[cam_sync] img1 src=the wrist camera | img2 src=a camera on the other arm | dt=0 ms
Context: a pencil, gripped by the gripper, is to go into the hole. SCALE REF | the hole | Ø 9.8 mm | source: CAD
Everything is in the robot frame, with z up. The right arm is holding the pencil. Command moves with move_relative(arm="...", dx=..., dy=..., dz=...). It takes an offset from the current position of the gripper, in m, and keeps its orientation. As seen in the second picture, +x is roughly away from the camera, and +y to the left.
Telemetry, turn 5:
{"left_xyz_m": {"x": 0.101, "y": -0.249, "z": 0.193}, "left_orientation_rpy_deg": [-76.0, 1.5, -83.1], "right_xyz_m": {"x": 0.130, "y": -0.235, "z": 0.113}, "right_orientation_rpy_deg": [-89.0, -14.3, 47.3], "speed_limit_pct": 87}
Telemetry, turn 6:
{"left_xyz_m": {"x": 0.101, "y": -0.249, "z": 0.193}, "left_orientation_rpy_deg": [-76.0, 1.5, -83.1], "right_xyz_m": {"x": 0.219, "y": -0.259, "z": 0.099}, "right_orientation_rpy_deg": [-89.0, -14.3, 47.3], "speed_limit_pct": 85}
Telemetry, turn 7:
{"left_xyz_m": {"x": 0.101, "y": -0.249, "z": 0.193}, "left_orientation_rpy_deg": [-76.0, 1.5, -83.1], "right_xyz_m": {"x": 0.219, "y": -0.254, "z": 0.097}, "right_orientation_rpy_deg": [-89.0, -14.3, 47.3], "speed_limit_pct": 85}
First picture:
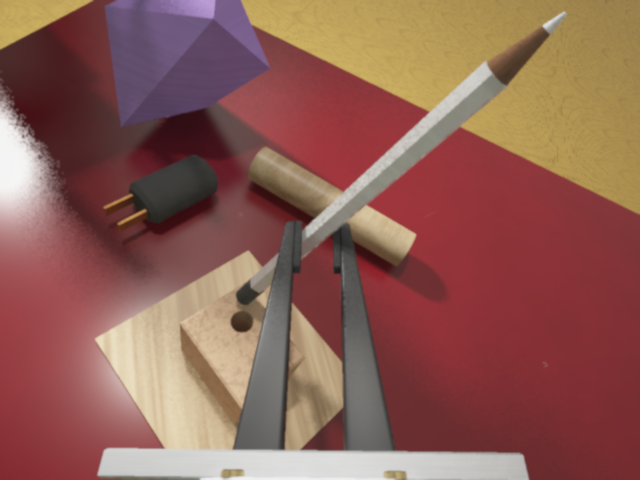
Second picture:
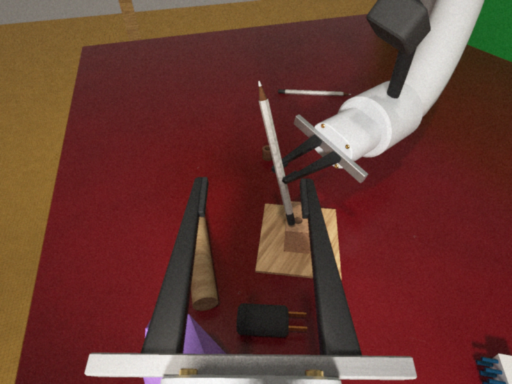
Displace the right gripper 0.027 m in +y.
move_relative(arm="right", dx=0.000, dy=0.027, dz=0.000)
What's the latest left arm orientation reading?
[-76.0, 1.5, -83.1]
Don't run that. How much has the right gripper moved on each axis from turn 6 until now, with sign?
{"x": 0.000, "y": 0.005, "z": -0.002}
